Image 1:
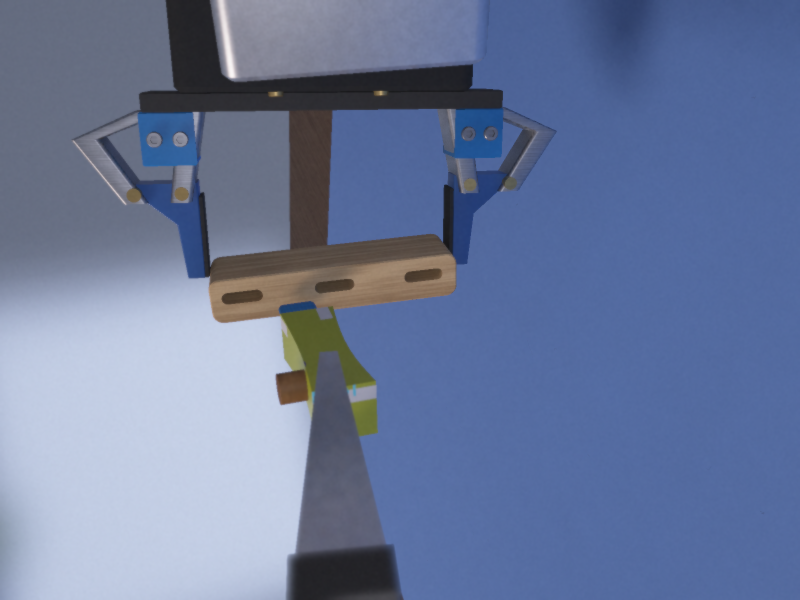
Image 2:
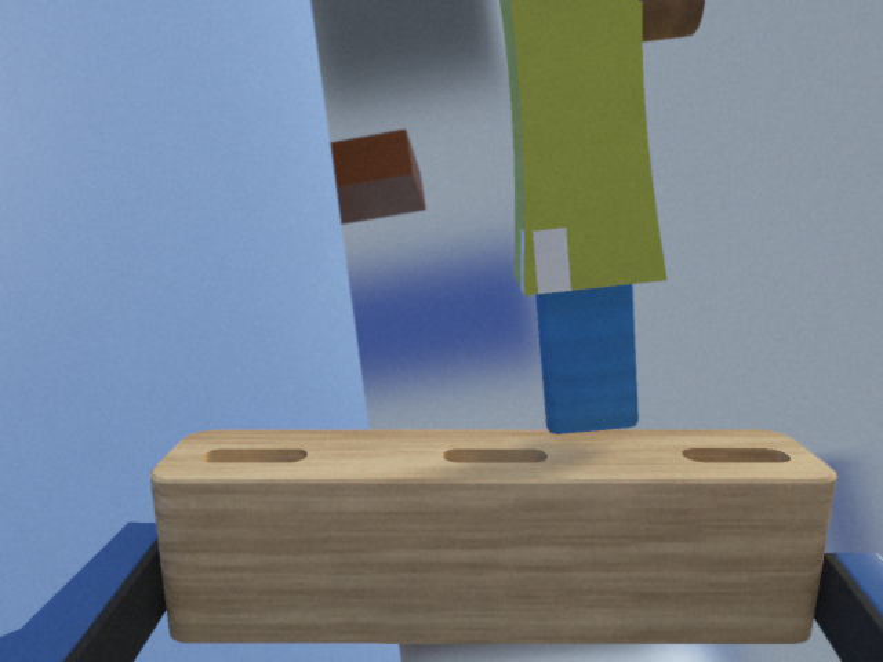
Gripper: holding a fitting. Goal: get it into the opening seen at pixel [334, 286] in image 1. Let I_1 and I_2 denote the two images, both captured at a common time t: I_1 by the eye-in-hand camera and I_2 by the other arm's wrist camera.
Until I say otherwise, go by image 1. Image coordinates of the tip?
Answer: (296,306)

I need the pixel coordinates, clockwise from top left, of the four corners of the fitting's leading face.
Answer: (278,305), (313,300), (313,308), (279,313)

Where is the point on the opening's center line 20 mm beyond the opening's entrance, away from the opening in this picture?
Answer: (341,309)

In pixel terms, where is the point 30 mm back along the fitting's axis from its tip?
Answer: (314,345)

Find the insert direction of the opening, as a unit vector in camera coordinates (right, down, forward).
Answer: [-0.20, -0.40, 0.90]

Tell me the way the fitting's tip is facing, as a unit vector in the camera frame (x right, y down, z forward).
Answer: [-0.31, -0.38, 0.87]

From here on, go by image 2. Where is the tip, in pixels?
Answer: (592,426)

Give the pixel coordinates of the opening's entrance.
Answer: (494,455)

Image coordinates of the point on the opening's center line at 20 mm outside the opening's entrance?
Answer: (497,305)

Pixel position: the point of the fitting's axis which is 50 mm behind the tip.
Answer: (567,35)

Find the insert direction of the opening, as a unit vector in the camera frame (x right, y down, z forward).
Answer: [0.00, 0.97, 0.24]

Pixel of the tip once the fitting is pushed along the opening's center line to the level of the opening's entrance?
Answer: (591,439)

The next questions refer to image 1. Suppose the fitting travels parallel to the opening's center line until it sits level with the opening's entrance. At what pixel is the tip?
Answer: (296,304)

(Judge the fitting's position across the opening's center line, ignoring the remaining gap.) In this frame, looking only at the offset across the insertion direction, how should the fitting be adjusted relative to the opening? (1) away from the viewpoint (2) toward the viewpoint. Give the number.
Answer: 2

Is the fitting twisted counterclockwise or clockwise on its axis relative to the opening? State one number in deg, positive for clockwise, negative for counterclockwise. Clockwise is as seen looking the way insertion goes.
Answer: +1.8

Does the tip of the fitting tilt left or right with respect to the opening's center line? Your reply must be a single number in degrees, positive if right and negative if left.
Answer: -6.4

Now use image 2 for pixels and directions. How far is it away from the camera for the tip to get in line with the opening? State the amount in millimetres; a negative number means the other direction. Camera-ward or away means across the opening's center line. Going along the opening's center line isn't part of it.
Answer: -7.5

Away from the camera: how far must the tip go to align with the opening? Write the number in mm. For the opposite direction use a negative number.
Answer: -7.5
